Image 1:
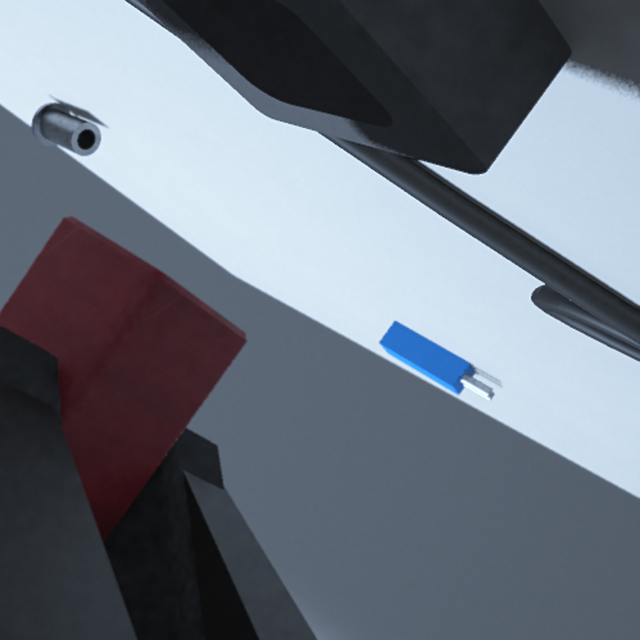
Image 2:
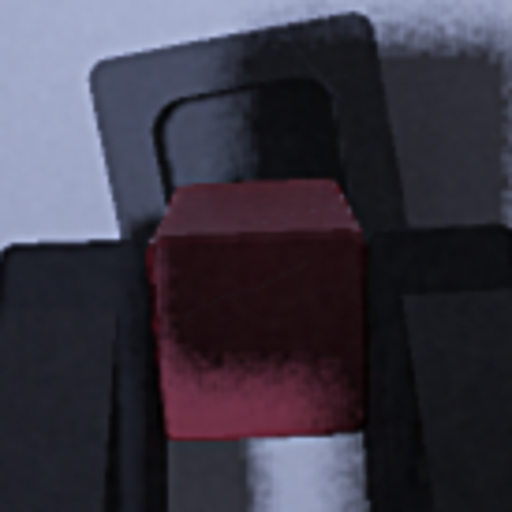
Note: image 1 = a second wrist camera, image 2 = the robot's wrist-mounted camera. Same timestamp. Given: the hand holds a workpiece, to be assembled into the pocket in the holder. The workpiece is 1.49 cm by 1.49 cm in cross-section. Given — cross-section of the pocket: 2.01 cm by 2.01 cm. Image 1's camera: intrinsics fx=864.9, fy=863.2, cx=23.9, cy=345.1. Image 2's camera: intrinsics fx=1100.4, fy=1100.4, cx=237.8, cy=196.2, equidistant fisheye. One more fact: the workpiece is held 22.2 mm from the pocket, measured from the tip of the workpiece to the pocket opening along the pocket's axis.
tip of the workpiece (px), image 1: [157, 274]
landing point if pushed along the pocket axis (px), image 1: [303, 60]
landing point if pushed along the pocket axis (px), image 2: [262, 219]
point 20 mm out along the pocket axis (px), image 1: [145, 239]
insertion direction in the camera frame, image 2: [0.03, -0.15, 0.99]

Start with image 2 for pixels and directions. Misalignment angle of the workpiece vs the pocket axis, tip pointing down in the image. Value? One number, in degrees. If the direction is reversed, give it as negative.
0
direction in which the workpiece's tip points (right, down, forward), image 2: [0.01, -0.16, 0.99]

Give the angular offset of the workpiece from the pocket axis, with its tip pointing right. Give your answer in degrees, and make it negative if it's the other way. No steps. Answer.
-1

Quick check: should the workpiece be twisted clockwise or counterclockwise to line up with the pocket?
counterclockwise

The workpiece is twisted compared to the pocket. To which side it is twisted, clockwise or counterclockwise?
Clockwise
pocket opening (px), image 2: [253, 178]
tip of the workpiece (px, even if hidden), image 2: [259, 262]
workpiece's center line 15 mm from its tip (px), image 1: [64, 409]
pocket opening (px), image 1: [269, 54]
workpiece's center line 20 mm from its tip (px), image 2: [260, 323]
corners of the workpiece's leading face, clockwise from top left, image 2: [178, 189], [334, 183], [338, 333], [186, 339]

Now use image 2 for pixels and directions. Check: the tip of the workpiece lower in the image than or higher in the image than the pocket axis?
lower
